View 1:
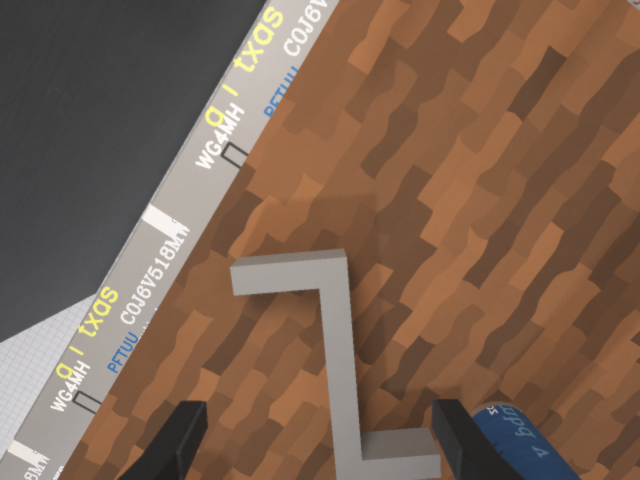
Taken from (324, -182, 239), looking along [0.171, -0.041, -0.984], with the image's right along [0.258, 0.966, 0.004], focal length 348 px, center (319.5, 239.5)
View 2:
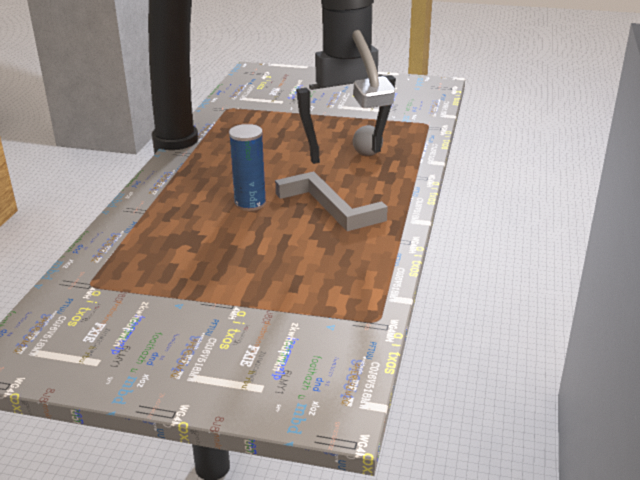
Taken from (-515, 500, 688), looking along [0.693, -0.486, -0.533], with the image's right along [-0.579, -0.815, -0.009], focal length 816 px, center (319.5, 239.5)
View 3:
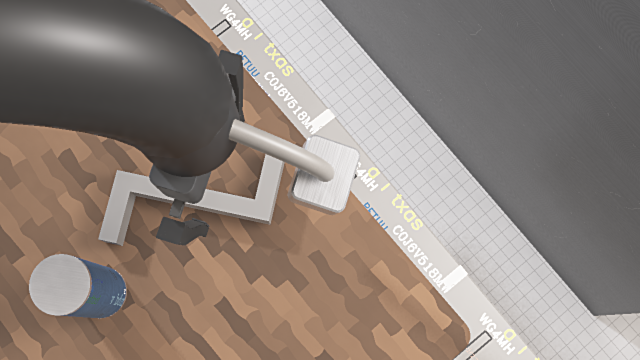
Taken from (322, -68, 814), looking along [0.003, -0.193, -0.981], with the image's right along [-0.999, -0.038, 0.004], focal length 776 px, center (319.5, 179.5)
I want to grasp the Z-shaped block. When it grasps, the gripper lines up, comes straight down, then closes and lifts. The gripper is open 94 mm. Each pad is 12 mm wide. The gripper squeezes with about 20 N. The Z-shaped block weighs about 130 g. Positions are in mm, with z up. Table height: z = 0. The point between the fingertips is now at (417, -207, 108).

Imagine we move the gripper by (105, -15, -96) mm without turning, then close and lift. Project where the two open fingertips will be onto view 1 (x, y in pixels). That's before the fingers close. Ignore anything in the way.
(272, 454) and (398, 453)

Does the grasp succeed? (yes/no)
no

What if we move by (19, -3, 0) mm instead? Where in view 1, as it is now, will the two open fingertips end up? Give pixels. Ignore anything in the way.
(215, 452) and (434, 451)
